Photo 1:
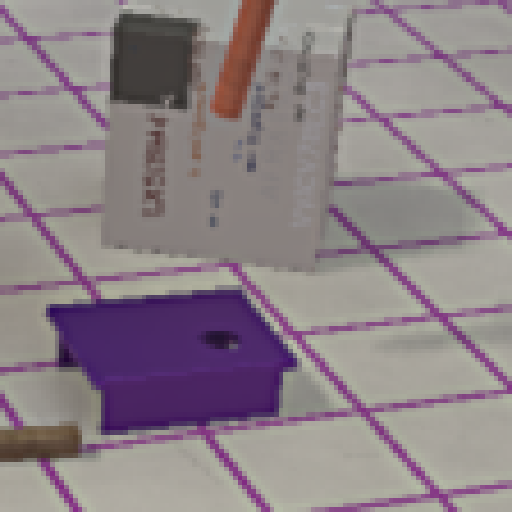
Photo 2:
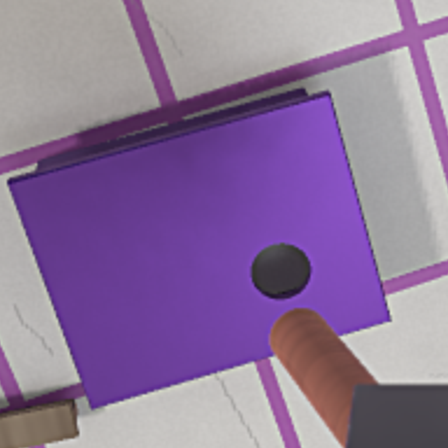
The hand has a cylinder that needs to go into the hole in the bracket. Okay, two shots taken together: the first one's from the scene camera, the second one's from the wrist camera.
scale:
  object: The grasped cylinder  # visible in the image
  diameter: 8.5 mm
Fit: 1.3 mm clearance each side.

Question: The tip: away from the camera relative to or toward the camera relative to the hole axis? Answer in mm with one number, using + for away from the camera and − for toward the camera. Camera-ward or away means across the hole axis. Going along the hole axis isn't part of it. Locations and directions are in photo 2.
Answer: -12.3
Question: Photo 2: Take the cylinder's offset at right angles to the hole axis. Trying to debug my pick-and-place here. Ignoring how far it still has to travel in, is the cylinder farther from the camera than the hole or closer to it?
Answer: Closer
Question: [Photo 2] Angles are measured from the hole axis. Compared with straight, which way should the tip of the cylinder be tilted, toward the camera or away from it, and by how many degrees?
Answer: Away from the camera, 3°
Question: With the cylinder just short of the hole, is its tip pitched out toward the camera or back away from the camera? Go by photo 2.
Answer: Out toward the camera
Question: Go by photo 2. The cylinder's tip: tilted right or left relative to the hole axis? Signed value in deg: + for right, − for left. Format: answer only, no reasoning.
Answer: -11
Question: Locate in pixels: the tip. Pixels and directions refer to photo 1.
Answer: (225, 112)
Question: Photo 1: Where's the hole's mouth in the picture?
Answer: (219, 339)
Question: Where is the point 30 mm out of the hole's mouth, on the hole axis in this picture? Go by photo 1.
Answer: (229, 236)
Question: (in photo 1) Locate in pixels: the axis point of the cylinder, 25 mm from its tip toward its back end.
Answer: (253, 20)
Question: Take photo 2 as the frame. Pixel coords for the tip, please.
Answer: (298, 335)
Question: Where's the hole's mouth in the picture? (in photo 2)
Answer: (281, 271)
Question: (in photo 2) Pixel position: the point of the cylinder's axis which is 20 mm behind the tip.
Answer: (344, 393)
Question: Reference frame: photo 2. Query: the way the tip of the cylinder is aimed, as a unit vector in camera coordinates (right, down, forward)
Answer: [-0.39, -0.32, 0.86]
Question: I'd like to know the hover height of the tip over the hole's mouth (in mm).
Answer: 59.2 mm
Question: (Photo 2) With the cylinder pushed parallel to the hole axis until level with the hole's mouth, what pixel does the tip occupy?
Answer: (266, 210)
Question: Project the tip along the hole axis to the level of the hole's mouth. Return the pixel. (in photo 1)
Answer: (206, 318)
